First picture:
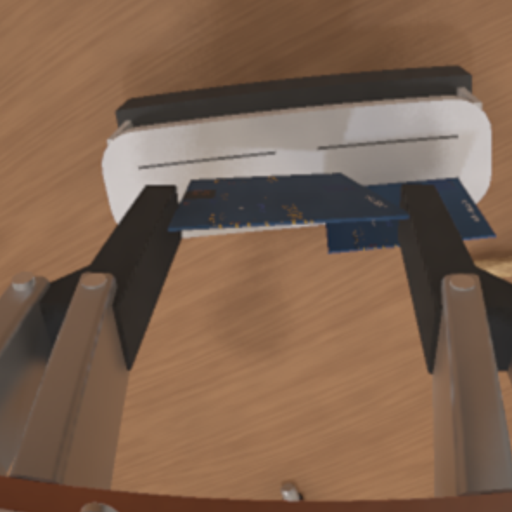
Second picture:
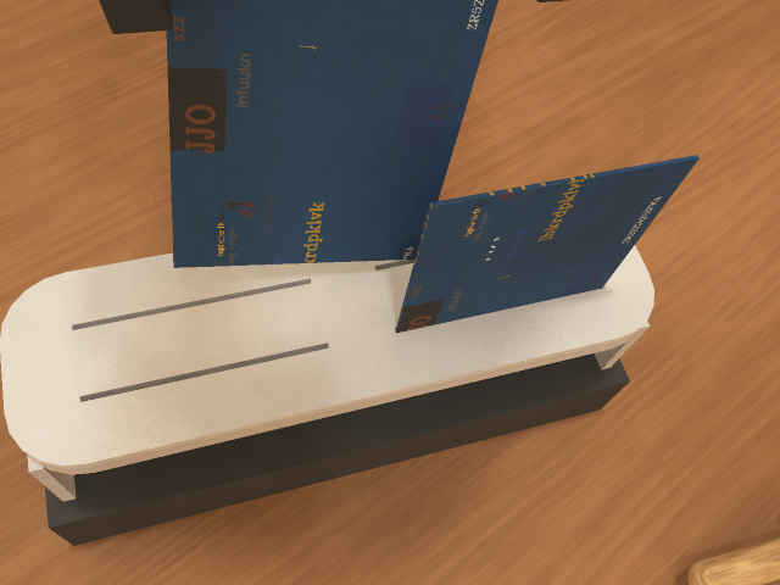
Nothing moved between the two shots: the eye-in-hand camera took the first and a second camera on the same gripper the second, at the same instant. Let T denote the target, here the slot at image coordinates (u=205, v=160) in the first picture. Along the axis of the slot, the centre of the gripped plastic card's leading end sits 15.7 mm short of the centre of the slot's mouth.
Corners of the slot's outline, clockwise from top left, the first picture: (140, 166), (272, 151), (273, 154), (140, 169)
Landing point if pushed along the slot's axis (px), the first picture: (268, 162)

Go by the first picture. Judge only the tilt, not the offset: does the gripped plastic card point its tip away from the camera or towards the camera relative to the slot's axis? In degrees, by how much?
15° away

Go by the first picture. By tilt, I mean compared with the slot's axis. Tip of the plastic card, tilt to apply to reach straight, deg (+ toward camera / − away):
15°
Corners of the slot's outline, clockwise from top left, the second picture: (76, 324), (306, 279), (308, 283), (76, 329)
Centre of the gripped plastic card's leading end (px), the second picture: (302, 262)
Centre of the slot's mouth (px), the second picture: (195, 303)
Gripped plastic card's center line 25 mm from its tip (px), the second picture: (315, 172)
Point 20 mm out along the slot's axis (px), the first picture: (197, 178)
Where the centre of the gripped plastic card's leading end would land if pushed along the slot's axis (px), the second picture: (301, 296)
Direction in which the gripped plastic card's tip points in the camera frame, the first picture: [-0.15, -0.19, 0.97]
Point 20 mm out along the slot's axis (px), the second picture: (185, 259)

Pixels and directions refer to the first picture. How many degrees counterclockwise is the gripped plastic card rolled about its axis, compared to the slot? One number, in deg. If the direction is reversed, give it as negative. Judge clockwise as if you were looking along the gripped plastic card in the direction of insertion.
-5

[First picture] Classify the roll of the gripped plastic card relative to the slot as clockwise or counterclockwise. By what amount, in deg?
5° clockwise
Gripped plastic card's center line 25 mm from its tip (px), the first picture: (271, 186)

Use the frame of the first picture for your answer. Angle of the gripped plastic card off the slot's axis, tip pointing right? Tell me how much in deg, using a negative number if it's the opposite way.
-2
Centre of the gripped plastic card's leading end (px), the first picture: (266, 176)
